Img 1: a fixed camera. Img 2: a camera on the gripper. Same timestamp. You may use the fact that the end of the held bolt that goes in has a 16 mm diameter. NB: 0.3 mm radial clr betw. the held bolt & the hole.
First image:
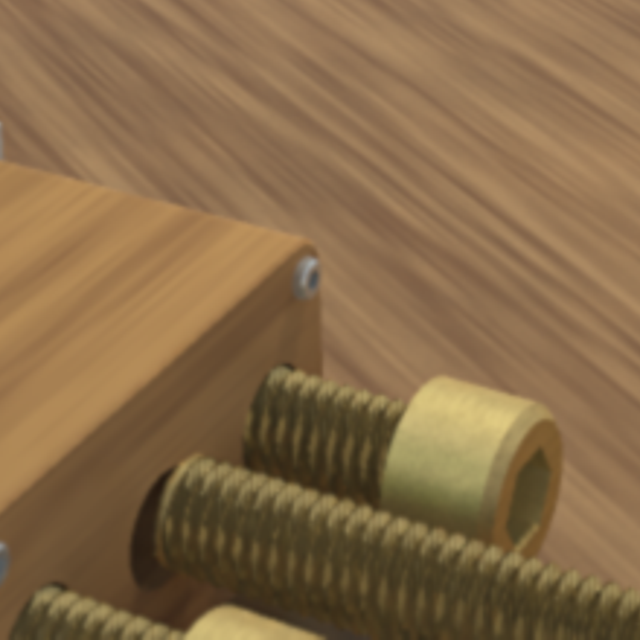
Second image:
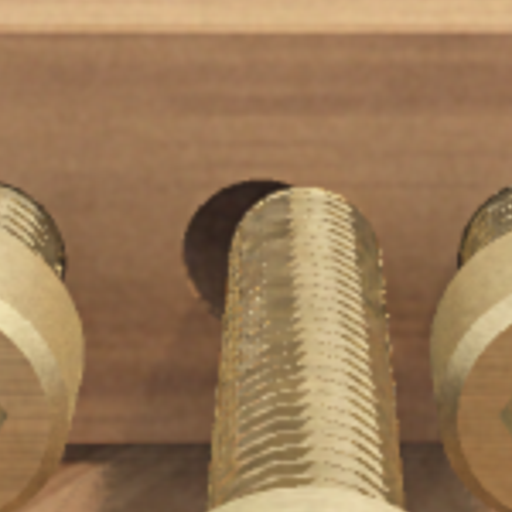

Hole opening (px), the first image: (163, 528)
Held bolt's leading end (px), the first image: (182, 511)
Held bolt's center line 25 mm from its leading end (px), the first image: (352, 566)
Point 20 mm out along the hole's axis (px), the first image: (298, 573)
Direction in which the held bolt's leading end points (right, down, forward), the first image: [-0.83, -0.16, 0.54]
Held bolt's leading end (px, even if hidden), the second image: (304, 258)
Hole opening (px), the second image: (261, 257)
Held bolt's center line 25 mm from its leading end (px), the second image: (305, 354)
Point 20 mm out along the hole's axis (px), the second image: (257, 333)
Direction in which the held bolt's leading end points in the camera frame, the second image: [0.00, -0.52, 0.85]
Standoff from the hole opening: 0.2 mm
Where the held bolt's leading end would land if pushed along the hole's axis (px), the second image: (304, 257)
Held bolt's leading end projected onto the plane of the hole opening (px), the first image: (181, 511)
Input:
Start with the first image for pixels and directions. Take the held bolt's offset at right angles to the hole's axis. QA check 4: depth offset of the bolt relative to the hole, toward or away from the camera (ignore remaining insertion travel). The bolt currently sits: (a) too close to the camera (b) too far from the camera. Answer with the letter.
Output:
b
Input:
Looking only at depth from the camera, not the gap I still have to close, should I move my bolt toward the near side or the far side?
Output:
Toward the near side.
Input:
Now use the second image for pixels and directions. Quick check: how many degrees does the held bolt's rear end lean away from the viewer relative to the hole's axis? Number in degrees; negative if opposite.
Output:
0
